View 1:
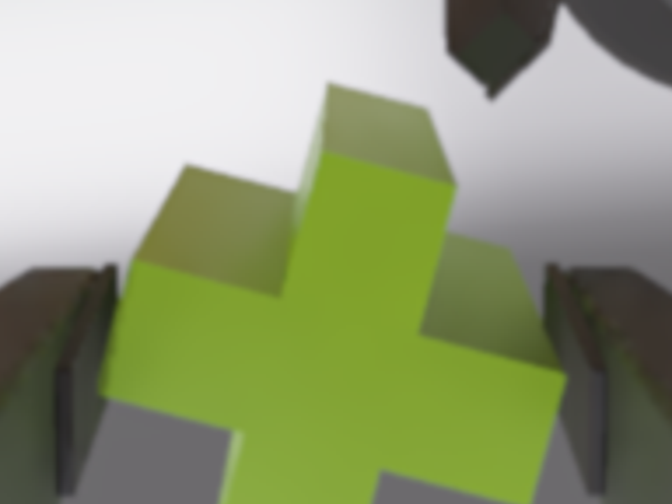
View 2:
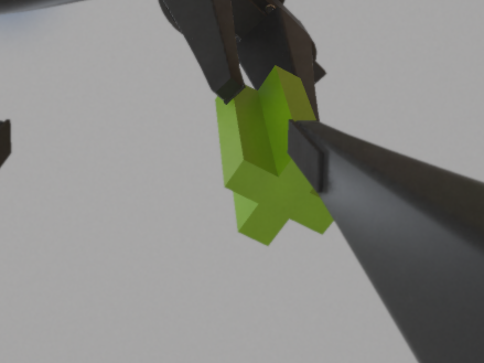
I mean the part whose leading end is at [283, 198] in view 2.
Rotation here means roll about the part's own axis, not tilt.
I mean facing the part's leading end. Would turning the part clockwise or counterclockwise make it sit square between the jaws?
Clockwise
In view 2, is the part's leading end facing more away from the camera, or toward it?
Toward
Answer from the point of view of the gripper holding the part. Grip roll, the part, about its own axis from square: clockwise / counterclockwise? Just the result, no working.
Clockwise
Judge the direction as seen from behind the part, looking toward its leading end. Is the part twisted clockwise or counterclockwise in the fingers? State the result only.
Clockwise
